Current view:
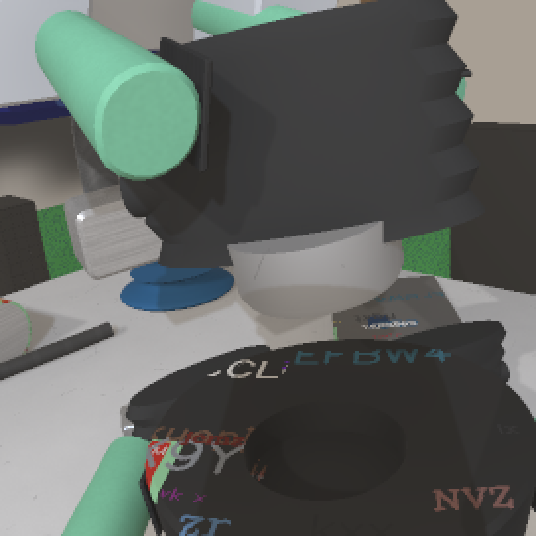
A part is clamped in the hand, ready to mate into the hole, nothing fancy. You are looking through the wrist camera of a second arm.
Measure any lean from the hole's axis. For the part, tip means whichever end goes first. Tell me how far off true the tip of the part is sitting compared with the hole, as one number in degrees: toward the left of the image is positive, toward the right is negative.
-8°
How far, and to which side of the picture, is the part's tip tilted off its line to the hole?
8° to the right
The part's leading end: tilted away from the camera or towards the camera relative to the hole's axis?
away
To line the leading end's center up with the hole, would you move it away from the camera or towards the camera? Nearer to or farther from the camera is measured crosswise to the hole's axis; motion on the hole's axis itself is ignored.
towards
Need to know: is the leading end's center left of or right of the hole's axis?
right
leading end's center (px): (322, 277)
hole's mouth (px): (325, 444)
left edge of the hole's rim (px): (244, 449)
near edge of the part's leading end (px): (327, 315)
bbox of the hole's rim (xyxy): [244, 400, 407, 500]
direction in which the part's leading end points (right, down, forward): [0.19, 0.91, 0.36]
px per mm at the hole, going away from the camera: 3.7
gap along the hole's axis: 26.7 mm
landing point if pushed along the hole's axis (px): (332, 421)
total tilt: 10°
